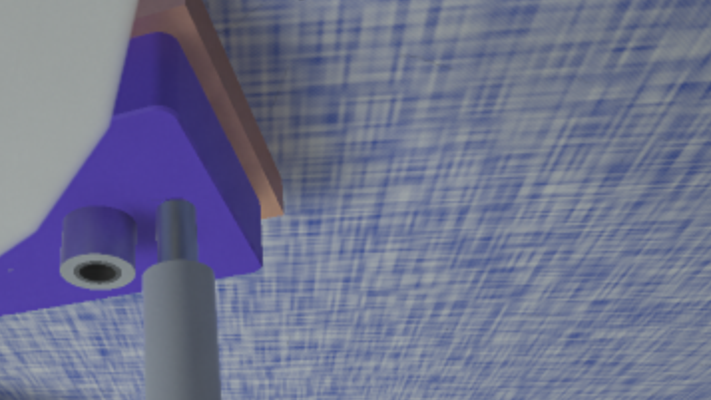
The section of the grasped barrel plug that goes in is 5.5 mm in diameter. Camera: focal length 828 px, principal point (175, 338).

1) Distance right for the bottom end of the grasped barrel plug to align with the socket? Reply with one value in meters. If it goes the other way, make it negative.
-0.0115
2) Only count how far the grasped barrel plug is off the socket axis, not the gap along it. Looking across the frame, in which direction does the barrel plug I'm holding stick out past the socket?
To the right.
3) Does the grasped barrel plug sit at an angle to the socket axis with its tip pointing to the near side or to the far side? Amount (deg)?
near side, 2 deg
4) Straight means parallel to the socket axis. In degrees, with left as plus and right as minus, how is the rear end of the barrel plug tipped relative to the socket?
-2°
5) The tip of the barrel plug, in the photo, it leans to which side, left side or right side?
left
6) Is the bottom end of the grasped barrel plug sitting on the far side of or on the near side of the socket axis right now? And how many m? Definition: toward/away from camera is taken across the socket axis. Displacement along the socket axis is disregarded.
near side, 0.0256 m
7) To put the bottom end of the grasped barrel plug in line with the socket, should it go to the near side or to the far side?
far side
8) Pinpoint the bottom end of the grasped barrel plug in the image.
(175, 205)
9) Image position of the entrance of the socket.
(97, 272)
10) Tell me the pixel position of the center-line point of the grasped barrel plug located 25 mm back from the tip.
(182, 375)
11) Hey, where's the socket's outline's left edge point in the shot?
(79, 272)
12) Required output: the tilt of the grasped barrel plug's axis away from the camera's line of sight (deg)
59 deg
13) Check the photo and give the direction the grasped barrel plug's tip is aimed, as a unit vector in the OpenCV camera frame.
[-0.03, -0.93, 0.38]
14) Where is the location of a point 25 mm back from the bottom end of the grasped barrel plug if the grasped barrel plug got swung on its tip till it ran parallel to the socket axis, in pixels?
(175, 374)
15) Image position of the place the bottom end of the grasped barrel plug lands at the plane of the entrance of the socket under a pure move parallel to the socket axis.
(175, 187)
